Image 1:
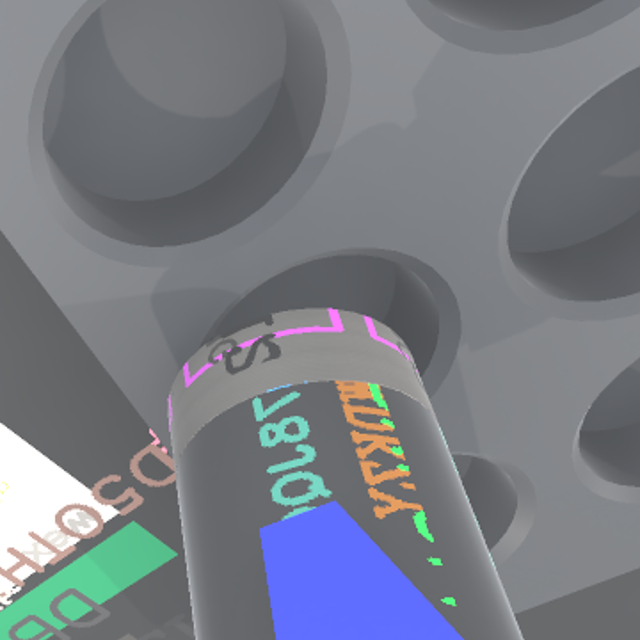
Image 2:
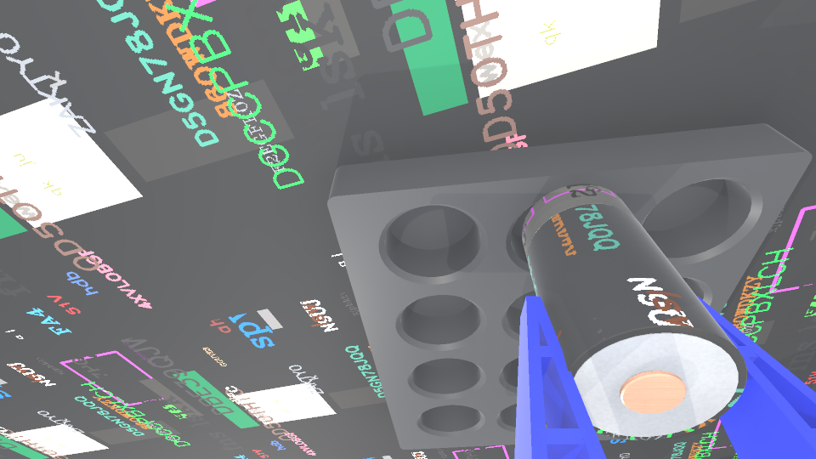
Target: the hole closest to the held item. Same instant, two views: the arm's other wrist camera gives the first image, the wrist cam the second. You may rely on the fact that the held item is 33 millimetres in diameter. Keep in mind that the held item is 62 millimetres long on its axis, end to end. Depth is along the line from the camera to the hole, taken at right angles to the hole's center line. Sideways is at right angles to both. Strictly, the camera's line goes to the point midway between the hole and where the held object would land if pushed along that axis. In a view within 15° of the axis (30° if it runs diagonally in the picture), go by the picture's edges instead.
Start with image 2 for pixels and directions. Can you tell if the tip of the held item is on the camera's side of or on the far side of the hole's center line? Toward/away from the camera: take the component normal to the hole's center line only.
camera's side

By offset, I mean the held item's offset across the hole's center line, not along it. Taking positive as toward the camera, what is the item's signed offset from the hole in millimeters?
+5 mm

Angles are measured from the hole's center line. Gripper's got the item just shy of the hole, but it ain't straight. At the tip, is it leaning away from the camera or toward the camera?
Away

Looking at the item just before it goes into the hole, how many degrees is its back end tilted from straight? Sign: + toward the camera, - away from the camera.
+11°

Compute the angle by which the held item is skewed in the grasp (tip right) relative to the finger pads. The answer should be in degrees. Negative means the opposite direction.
6

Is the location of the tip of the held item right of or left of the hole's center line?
right

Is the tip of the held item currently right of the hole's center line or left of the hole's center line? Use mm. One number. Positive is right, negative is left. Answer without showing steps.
4

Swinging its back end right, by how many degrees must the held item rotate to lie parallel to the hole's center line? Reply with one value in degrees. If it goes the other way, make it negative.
0
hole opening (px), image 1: [321, 367]
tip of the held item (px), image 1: [285, 395]
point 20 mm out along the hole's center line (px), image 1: [376, 454]
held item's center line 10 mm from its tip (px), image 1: [298, 448]
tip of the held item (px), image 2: [574, 230]
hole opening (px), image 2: [562, 236]
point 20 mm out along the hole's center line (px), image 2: [581, 280]
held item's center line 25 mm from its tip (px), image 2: [596, 277]
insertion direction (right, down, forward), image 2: [0.00, -0.64, 0.76]
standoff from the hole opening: 4 mm
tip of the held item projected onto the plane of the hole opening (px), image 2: [570, 222]
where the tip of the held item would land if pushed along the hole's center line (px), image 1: [277, 379]
